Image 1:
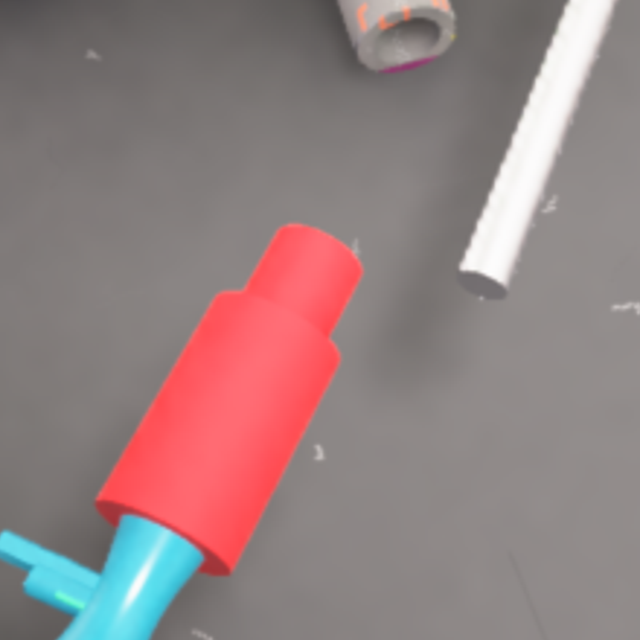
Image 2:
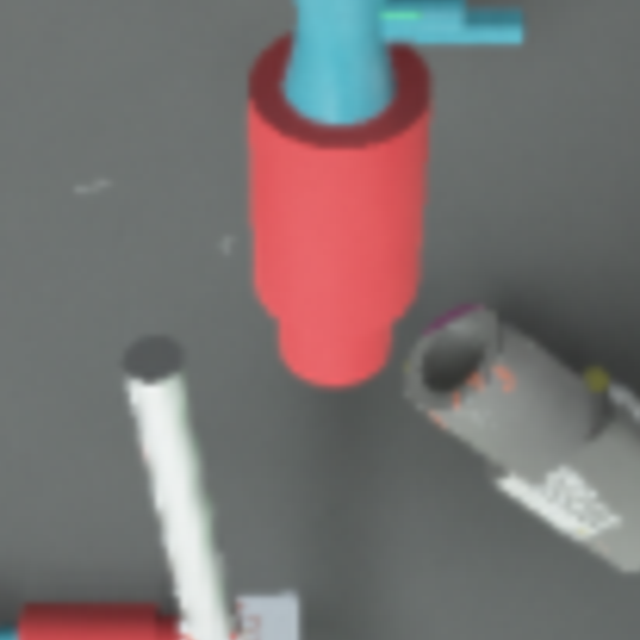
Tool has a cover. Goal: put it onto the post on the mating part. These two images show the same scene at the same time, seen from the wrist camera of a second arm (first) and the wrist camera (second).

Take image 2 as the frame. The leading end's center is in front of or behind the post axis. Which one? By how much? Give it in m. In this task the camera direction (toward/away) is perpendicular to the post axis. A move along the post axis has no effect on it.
in front, 0.0031 m
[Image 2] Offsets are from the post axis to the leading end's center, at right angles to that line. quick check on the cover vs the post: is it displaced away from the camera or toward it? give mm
toward the camera, 3.1 mm
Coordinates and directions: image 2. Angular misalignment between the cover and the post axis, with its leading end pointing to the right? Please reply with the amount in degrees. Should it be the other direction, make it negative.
-4
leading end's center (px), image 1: [320, 251]
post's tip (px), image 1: [481, 285]
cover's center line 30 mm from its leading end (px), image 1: [168, 528]
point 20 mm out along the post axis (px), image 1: [409, 468]
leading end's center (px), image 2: [335, 343]
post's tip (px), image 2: [153, 359]
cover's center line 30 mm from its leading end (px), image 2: [339, 94]
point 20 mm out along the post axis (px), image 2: [120, 212]
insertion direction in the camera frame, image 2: [0.08, 0.59, 0.80]
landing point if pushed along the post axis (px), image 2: [336, 359]
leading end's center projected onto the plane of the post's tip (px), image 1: [330, 231]
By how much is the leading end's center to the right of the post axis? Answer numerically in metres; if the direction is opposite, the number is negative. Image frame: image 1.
-0.0165
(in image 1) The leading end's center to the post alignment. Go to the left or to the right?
right
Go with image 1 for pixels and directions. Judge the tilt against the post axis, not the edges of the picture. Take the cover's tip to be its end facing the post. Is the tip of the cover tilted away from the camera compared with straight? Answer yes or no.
no
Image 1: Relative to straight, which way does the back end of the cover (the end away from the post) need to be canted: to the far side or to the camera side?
Camera side
